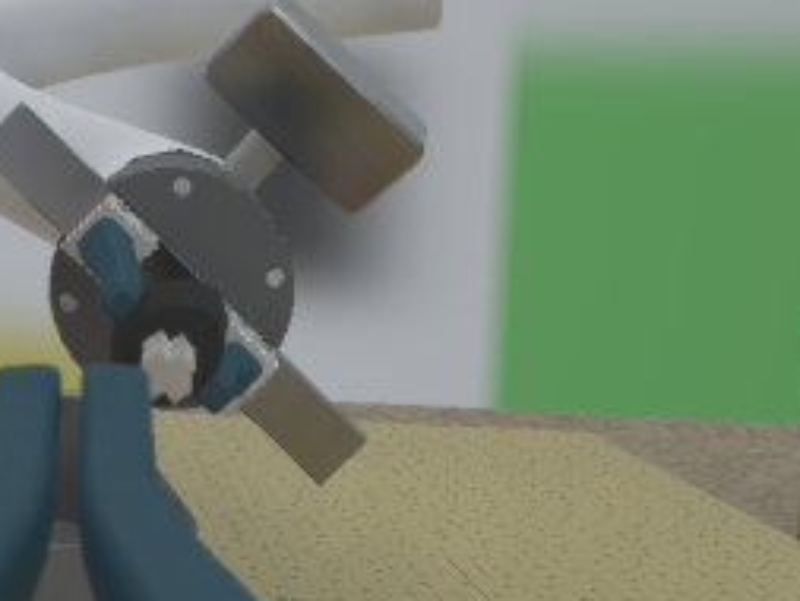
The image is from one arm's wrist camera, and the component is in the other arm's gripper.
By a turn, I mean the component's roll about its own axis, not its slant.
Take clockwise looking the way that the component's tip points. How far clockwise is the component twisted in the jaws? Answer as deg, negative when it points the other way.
-10
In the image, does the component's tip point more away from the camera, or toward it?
toward
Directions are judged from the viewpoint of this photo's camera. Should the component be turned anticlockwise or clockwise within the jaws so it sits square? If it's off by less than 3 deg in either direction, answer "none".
anticlockwise
